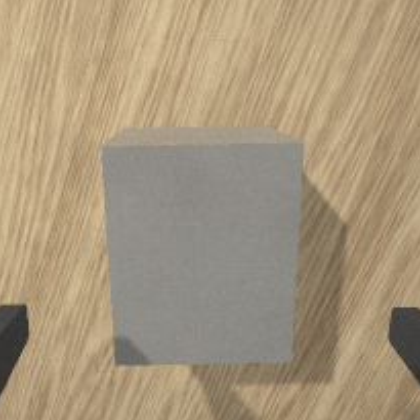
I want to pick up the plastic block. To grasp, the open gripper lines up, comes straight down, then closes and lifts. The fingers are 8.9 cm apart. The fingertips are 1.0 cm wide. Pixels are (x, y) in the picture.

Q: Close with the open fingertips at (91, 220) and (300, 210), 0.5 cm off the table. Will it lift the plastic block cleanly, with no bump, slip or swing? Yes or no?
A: Yes
